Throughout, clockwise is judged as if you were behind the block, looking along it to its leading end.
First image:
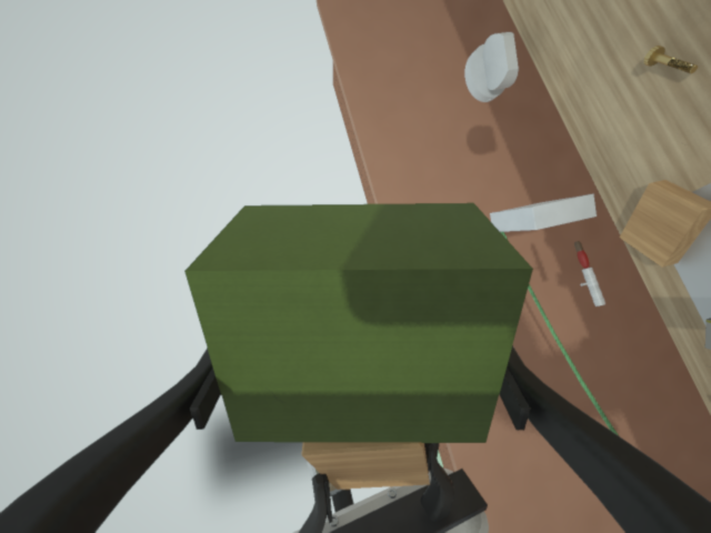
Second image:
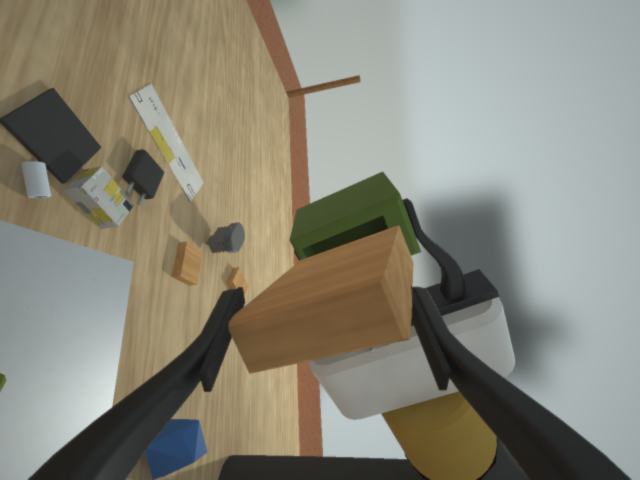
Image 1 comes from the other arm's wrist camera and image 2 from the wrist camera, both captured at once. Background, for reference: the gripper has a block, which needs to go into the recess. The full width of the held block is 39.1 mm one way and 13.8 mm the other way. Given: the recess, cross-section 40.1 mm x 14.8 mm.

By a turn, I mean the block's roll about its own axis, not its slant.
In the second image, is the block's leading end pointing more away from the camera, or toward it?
Away
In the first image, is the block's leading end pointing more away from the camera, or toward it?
Toward
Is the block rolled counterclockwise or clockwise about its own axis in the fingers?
Counterclockwise
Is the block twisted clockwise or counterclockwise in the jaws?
Counterclockwise
